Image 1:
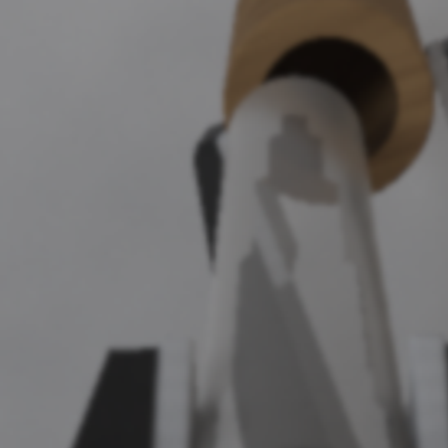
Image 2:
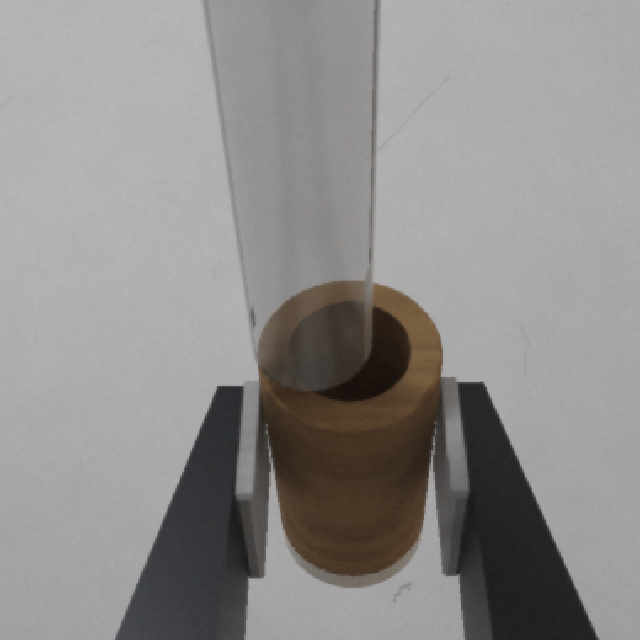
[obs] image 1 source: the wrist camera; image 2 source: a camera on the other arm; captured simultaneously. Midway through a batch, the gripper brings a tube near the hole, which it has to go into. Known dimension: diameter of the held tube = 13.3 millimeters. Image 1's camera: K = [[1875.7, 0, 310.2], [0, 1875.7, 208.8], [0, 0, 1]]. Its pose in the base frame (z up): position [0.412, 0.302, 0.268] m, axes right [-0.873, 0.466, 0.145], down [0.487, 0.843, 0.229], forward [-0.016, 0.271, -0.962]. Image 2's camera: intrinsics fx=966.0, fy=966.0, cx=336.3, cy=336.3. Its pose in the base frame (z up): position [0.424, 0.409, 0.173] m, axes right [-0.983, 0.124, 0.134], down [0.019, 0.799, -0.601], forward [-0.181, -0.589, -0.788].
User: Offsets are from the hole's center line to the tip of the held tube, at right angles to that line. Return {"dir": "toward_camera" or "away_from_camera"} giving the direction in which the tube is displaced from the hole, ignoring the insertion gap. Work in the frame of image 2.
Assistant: {"dir": "toward_camera"}
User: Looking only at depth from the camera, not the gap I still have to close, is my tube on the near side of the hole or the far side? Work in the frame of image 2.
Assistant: It's on the near side.
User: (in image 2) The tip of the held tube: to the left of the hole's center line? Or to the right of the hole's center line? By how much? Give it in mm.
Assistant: left, 4 mm
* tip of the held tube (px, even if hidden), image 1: [294, 140]
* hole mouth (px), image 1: [328, 104]
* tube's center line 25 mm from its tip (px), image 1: [296, 217]
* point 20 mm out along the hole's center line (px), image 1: [332, 160]
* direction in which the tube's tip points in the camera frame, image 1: [-0.02, -0.30, 0.95]
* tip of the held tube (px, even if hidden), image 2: [311, 345]
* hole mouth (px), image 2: [349, 349]
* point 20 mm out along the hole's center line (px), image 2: [347, 230]
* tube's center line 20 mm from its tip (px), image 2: [304, 221]
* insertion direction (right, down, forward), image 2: [0.02, 0.59, 0.81]
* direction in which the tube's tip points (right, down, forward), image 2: [0.01, 0.59, 0.81]
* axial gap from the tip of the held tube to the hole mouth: 3 mm
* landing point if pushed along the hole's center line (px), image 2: [312, 360]
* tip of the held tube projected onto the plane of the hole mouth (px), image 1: [294, 132]
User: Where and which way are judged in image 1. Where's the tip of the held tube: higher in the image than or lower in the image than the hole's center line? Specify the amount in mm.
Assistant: lower, 3 mm
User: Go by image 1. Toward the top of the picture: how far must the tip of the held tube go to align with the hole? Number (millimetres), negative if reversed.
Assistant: 3
